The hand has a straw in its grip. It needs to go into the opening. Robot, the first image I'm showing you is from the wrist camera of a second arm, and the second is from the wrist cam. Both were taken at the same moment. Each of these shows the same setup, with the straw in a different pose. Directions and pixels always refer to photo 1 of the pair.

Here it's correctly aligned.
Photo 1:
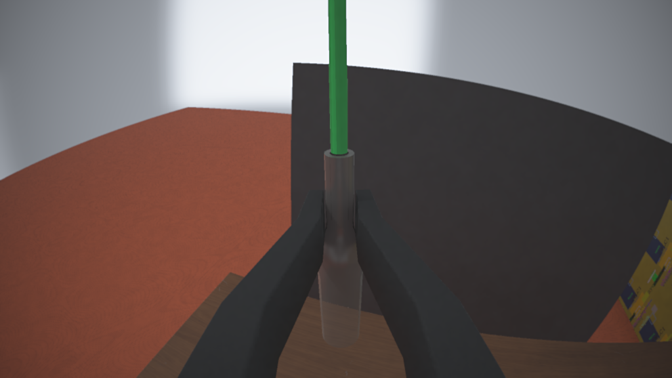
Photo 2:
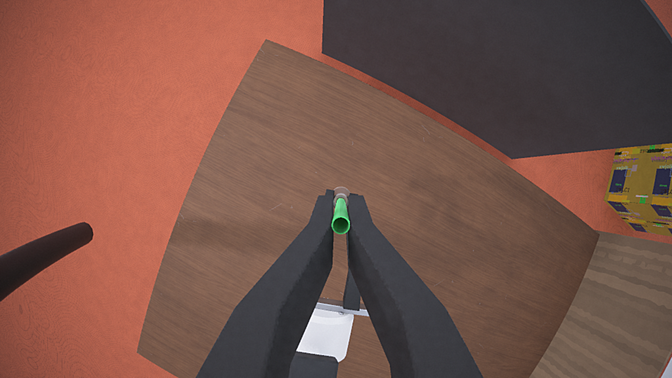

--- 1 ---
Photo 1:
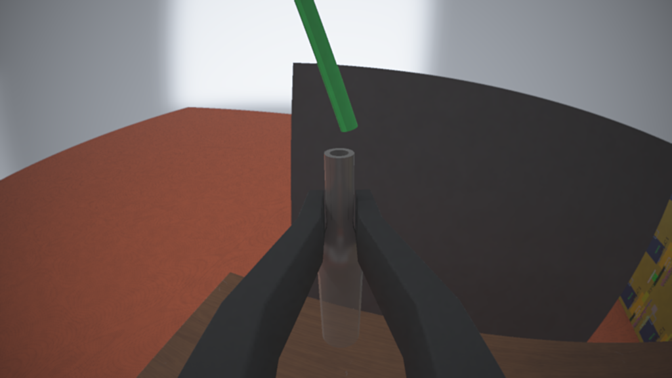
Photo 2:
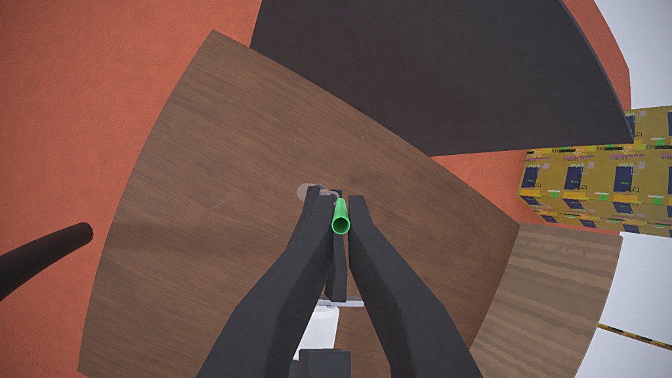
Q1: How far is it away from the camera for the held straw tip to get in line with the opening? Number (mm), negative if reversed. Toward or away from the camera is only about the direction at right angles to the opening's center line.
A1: 1.8
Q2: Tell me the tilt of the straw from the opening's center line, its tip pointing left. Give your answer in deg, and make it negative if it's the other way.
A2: -18
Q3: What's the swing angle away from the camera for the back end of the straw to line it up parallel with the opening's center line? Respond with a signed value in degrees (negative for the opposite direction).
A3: 3
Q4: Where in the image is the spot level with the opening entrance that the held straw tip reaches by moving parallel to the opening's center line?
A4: (349, 154)
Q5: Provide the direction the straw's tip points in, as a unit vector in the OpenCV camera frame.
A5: [0.32, 0.83, 0.45]

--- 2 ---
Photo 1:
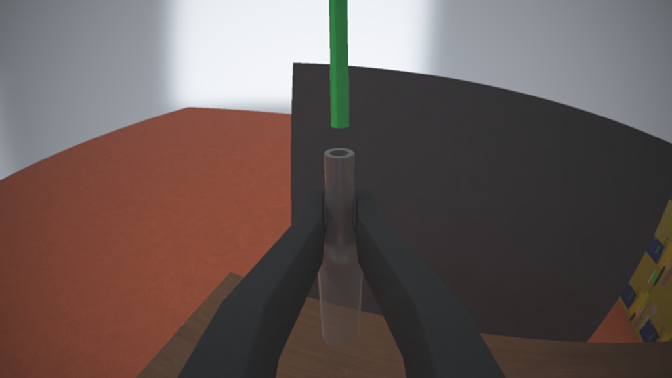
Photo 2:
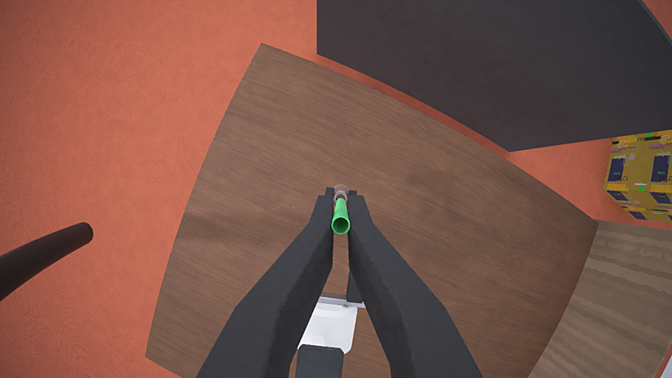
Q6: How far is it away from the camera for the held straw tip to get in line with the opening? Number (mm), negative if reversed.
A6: 1.9
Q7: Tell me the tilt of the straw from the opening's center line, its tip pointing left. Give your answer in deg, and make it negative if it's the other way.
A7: 0
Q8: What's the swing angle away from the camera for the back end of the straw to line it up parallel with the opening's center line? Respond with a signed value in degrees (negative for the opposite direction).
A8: 0
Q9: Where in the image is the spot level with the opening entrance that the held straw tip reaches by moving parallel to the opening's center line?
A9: (340, 154)
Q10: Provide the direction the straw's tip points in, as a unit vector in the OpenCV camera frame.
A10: [0.02, 0.90, 0.44]

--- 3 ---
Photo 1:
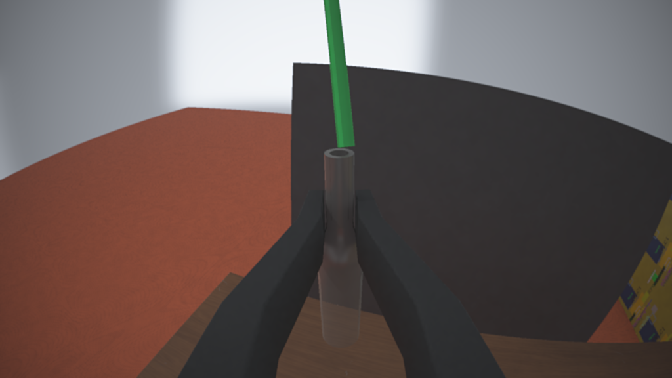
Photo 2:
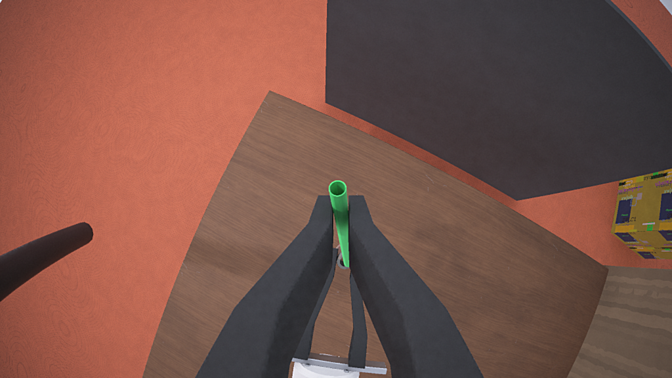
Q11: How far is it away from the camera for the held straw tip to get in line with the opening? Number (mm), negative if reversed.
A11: 0.2
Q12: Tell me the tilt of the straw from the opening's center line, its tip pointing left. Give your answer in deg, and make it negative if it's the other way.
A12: -5
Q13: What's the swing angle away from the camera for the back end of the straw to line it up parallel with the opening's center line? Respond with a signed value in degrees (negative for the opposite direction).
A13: -18
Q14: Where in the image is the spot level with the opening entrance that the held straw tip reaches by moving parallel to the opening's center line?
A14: (346, 153)
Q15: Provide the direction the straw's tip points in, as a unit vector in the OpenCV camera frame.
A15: [0.09, 0.99, 0.14]
